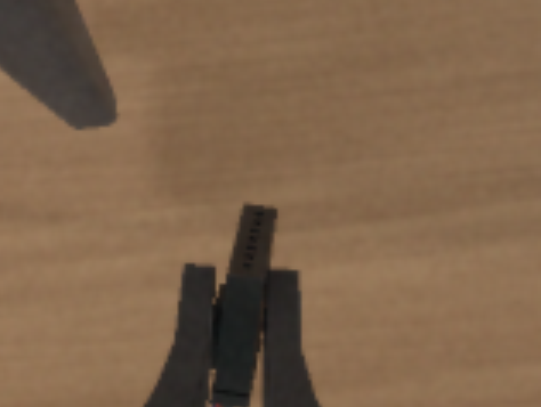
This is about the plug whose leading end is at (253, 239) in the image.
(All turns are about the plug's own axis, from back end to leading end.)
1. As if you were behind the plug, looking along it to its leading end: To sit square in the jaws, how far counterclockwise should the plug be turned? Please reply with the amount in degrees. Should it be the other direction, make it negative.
-5
